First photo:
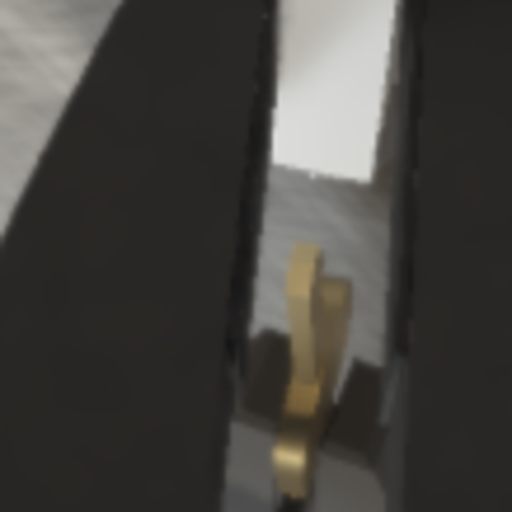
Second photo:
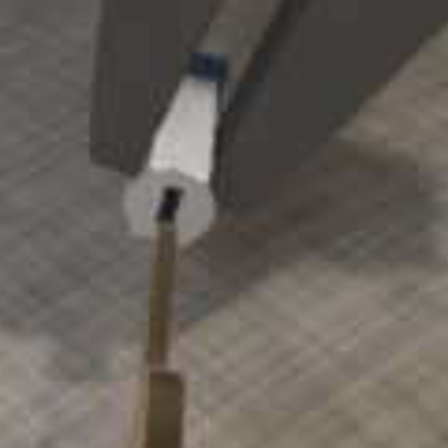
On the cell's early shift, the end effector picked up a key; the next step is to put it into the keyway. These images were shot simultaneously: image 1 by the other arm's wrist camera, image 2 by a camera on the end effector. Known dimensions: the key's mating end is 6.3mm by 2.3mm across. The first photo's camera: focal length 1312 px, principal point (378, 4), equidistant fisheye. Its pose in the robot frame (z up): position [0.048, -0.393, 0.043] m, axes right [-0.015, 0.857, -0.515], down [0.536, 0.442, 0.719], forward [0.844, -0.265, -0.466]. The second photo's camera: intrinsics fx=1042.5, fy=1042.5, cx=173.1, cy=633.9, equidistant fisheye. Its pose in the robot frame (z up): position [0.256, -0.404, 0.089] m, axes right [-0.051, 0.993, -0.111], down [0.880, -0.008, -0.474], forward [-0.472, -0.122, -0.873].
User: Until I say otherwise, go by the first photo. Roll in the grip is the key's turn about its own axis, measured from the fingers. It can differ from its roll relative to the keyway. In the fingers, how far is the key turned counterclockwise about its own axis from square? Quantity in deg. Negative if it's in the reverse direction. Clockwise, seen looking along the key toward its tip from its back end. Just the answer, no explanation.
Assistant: -7
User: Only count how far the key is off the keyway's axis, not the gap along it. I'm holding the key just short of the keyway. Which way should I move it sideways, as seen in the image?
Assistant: Right.
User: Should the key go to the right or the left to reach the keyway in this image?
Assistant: The right
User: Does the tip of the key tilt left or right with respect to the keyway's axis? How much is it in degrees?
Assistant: left, 3°
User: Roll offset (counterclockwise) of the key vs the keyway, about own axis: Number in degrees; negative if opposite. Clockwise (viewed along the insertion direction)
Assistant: 2
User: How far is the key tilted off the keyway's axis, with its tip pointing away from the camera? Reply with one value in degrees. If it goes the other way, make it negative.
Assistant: -6
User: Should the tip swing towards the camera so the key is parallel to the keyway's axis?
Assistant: no
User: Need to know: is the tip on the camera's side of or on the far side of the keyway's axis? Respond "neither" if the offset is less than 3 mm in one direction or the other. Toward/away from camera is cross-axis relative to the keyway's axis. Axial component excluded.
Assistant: camera's side
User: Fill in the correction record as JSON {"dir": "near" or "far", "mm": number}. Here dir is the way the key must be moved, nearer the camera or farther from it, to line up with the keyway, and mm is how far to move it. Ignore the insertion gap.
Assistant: {"dir": "far", "mm": 5}
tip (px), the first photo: (304, 252)
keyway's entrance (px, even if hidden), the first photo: (335, 113)
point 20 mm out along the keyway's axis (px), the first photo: (324, 230)
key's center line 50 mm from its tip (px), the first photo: (316, 403)
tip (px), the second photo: (164, 229)
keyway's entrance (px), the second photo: (168, 207)
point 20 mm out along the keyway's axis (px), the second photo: (157, 291)
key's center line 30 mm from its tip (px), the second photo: (147, 413)
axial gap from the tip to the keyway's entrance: 15 mm
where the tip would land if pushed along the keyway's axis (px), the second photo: (172, 172)
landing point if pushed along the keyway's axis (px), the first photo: (310, 167)
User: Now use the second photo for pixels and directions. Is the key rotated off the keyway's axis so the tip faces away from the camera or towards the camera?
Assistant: towards
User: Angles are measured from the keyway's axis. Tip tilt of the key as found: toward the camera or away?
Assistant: As found, the tip is tilted 6° toward the camera.
